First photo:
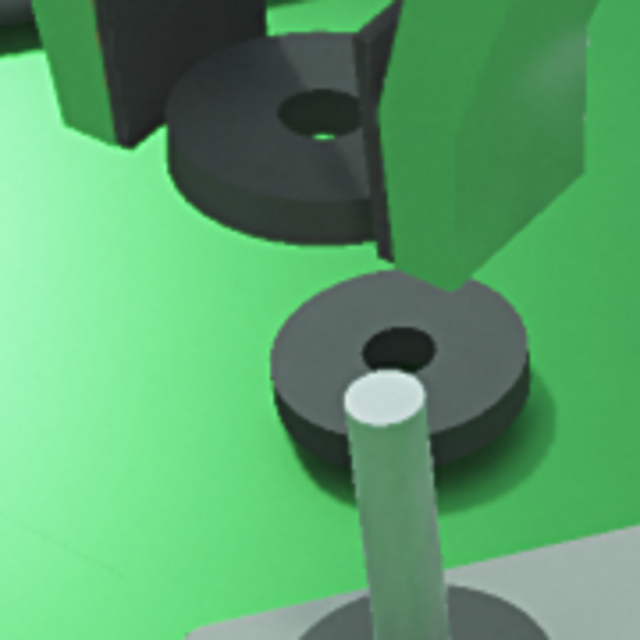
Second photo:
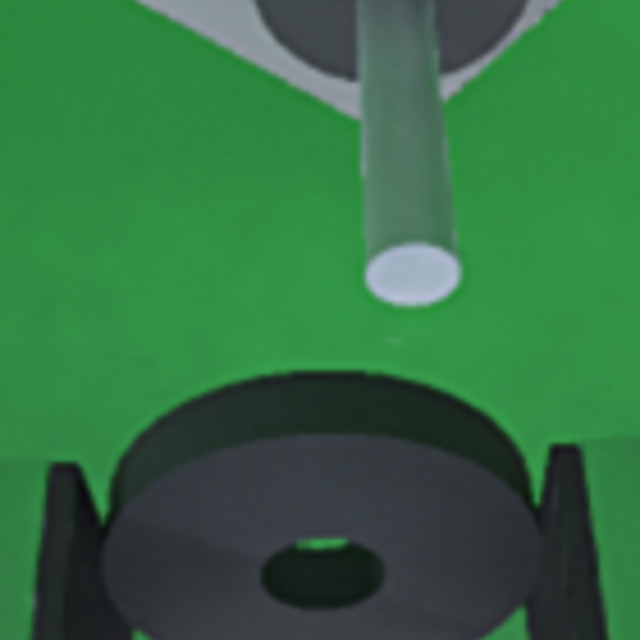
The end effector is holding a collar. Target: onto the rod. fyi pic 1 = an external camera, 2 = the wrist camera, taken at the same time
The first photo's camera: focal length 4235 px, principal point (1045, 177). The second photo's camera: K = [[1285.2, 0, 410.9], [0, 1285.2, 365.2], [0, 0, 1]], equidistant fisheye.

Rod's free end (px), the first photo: (384, 397)
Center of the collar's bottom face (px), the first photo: (322, 160)
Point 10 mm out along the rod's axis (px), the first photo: (376, 331)
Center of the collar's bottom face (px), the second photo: (320, 512)
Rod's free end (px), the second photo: (413, 275)
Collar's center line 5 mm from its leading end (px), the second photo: (322, 563)
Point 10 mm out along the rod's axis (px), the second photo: (418, 361)
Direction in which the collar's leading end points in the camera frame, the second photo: [-0.08, -0.73, 0.68]
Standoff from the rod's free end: 27.6 mm
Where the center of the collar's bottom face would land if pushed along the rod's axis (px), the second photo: (317, 249)
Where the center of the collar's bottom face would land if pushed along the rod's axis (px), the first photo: (346, 348)
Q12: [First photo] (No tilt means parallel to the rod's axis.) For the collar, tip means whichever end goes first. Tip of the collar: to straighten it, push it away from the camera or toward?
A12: Away
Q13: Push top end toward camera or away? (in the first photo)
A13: toward
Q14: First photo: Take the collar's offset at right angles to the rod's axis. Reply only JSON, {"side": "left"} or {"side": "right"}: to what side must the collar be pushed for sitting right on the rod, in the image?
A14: {"side": "right"}
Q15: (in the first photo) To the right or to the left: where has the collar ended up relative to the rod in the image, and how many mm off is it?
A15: To the left, 3.6 mm
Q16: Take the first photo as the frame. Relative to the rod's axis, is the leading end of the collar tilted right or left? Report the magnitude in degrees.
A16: Left, 6.1°
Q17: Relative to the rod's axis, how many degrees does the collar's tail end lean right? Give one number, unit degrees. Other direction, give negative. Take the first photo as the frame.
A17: 6.1
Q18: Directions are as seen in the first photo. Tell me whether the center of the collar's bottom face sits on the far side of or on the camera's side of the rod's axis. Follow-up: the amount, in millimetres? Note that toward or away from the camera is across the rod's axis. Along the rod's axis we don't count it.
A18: Far side, 9.2 mm
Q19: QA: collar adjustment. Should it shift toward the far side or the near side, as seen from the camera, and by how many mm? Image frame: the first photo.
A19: Near side, 9.2 mm
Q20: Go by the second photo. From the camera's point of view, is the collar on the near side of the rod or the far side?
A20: The near side.
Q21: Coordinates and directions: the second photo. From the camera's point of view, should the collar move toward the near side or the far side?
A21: Toward the far side.
